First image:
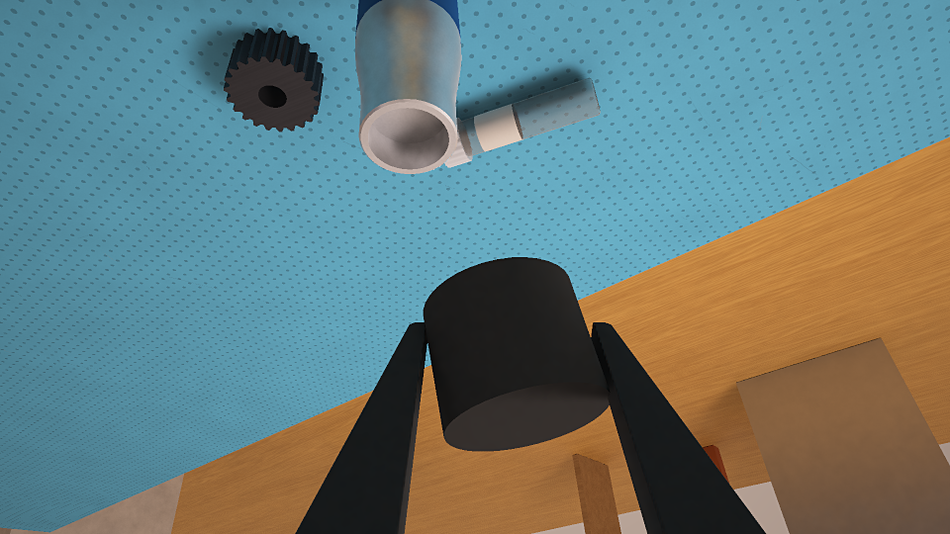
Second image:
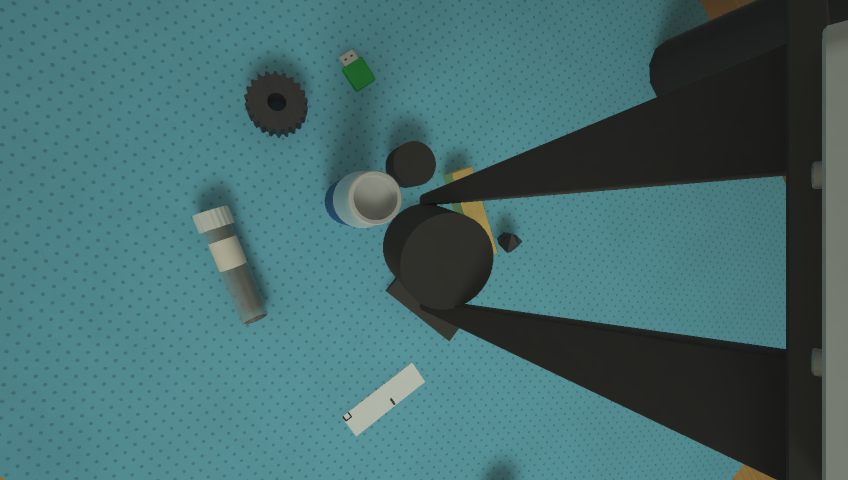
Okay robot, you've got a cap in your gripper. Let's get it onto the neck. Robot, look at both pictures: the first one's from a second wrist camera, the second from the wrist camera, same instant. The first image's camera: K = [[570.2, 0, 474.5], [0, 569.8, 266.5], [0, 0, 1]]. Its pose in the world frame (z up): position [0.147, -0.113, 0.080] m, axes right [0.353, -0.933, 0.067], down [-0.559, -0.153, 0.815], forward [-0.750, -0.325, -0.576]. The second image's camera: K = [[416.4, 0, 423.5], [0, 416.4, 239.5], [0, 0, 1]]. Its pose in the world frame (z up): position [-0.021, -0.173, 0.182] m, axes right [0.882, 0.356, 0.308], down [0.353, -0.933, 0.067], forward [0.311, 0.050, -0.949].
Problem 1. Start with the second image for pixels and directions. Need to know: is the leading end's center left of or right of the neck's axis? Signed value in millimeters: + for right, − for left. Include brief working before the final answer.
Leading end at (423, 245), neck at (375, 197)
Gap along the axis ≈ 69.2 mm
Pushed straight on, it lands at (388, 236)
Its miss has a component of 12.5 px right
Scale that way ≈ 1.64 px/mm
Offset = 12.5 / 1.64 = 7.6 mm
Answer: +7.6
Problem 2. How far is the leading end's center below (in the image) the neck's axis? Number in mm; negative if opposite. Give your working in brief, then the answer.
Leading end at (423, 245), neck at (375, 197)
Gap along the axis ≈ 69.2 mm
Pushed straight on, it lands at (388, 236)
Its miss has a component of 38.4 px down in the image
Scale that way ≈ 1.67 px/mm
Offset = 38.4 / 1.67 = 23.0 mm
Answer: +23.0
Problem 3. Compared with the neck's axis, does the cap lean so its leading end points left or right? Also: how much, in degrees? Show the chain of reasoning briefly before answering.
Leading end at (423, 245)
30 mm back along its center line: (447, 261)
If it were straight, that would be at (448, 251)
The difference has a component of 0.5 px left
At about 2.47 px/mm, that's 0.5 / 2.47 = 0.2 mm
Its tail end leans asin(0.2 / 30) = 0° that way
Answer: 0 deg
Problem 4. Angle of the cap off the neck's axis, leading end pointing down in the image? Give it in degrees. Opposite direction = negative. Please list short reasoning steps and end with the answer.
Leading end at (423, 245)
30 mm back along its center line: (447, 261)
If it were straight, that would be at (448, 251)
The difference has a component of 10.2 px down in the image
At about 2.63 px/mm, that's 10.2 / 2.63 = 3.9 mm
Its tail end leans asin(3.9 / 30) = 7° that way, so its leading end points up in the image
Answer: -7
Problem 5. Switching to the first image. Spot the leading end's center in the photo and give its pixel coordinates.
(497, 302)
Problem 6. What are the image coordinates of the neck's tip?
(408, 140)
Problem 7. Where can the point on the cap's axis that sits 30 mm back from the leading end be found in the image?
(527, 416)
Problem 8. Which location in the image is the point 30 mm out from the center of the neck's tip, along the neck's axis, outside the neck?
(408, 209)
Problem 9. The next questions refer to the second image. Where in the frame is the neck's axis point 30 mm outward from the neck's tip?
(387, 196)
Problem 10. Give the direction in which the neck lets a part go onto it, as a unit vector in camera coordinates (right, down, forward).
[-0.31, -0.07, 0.95]
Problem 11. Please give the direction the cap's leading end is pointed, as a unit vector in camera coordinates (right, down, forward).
[-0.30, -0.20, 0.93]
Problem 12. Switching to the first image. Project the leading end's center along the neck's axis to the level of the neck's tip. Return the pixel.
(478, 117)
